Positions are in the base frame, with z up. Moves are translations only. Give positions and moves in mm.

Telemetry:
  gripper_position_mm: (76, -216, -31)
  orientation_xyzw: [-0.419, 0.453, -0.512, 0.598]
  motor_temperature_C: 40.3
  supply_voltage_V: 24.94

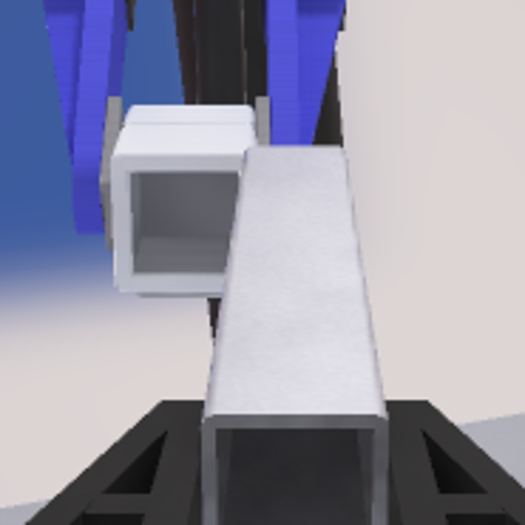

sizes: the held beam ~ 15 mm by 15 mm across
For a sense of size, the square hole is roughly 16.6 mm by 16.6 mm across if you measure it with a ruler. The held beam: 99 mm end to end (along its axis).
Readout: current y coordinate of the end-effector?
-216
